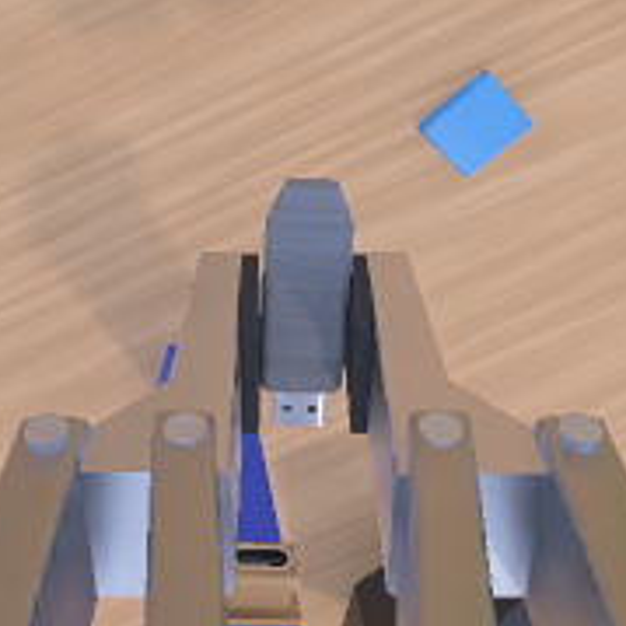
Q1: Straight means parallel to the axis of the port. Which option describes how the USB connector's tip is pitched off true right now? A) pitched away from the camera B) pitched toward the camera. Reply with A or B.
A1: B
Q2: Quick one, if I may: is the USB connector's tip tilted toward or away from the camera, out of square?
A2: Toward
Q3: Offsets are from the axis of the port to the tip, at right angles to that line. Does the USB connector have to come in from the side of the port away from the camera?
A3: Yes
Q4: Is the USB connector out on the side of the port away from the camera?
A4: Yes
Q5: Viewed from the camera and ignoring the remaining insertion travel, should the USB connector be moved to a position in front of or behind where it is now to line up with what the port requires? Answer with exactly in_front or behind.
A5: in_front
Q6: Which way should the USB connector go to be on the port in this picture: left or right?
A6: right
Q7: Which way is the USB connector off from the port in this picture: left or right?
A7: left
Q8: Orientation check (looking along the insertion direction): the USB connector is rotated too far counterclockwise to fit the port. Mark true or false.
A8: False
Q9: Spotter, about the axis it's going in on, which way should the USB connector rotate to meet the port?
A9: Counterclockwise
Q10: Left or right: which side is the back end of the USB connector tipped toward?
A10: Left
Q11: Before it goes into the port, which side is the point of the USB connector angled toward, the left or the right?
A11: It's angled toward the right.
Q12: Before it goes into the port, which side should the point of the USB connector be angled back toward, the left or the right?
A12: It should be angled back toward the left.
